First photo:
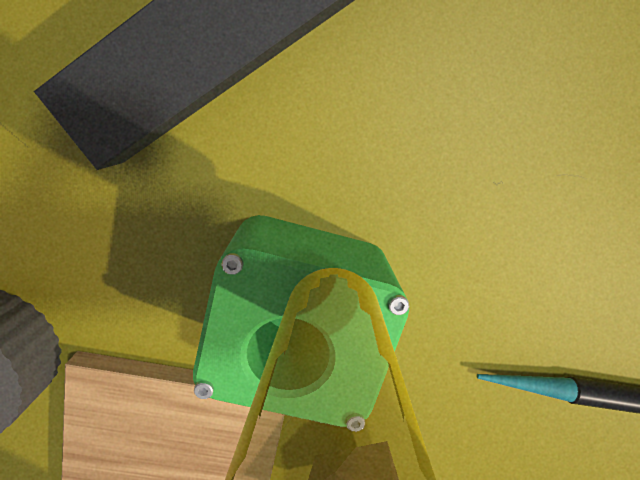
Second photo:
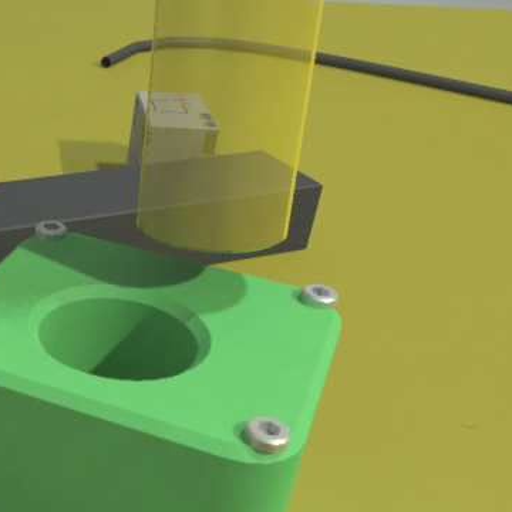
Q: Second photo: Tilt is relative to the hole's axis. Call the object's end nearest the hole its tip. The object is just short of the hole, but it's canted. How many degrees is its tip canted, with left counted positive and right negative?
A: -4°
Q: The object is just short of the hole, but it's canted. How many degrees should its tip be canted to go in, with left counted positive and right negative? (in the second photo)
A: +4°
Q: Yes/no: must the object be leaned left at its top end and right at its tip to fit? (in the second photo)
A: no
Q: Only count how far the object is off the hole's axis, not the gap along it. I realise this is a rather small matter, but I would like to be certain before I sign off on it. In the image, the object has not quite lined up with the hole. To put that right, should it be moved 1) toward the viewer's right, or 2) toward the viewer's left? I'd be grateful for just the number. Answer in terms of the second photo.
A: 2
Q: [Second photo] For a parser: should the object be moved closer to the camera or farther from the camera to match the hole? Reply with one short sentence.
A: It should be moved closer to the camera.
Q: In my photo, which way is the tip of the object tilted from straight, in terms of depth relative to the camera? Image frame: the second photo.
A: Toward the camera
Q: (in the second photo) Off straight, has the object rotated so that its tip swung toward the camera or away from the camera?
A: Toward the camera
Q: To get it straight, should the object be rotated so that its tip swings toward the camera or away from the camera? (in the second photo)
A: Away from the camera
